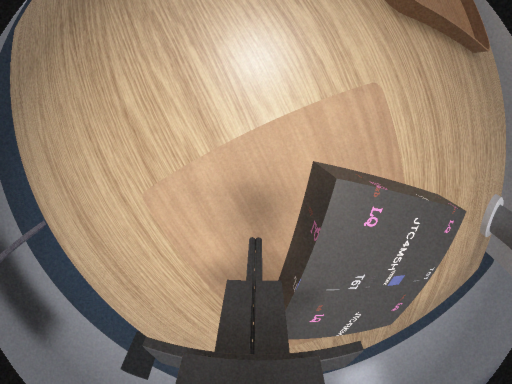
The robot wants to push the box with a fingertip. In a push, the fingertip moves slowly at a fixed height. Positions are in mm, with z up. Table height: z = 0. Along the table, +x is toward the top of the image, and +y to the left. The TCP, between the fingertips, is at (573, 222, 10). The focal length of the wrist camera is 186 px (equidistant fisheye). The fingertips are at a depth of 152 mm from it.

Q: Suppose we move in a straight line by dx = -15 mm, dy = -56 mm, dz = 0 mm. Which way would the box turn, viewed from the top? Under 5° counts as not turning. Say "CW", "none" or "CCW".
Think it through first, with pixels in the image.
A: The push goes from (255, 242) to (316, 254).
In the image, it goes mostly right.
The center of mass is at (371, 271). Projected to the push's height, it's at (365, 263).
The push's line passes through the center of mass.
Pushing right, through the center of mass, slides it with almost no turn.
Answer: none
